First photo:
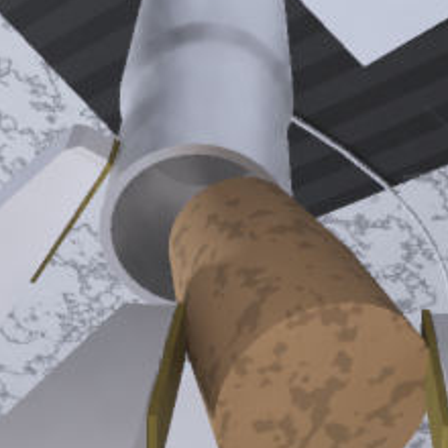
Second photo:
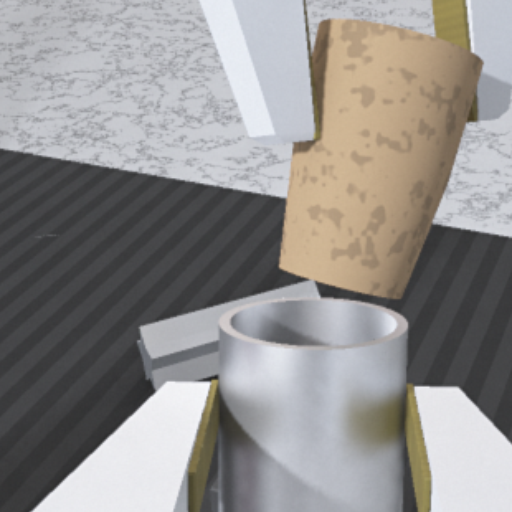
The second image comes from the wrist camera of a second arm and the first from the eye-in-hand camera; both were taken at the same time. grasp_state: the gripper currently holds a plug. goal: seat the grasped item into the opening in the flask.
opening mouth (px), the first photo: (196, 231)
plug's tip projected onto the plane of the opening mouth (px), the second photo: (339, 313)
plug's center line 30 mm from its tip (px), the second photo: (387, 98)
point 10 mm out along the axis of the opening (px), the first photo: (194, 267)
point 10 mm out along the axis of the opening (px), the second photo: (314, 257)
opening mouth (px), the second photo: (313, 321)
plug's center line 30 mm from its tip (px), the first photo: (302, 359)
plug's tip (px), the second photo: (340, 282)

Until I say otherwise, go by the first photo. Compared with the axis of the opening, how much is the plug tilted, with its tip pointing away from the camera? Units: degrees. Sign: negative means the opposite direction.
1
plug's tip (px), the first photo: (236, 239)
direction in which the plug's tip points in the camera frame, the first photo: [-0.28, -0.36, 0.89]
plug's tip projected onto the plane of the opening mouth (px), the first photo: (236, 221)

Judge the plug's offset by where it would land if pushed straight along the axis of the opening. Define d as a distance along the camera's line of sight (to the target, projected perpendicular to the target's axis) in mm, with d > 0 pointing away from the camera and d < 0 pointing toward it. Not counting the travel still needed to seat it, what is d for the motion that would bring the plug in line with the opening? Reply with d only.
2.0

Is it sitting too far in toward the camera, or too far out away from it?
Too far in toward the camera

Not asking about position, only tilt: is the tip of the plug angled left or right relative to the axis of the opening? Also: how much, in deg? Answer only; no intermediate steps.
left, 16 deg

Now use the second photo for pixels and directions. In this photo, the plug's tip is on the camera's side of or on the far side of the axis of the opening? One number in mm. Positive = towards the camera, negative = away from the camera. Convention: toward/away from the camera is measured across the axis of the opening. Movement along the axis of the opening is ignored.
-4.6

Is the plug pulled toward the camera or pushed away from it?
pushed
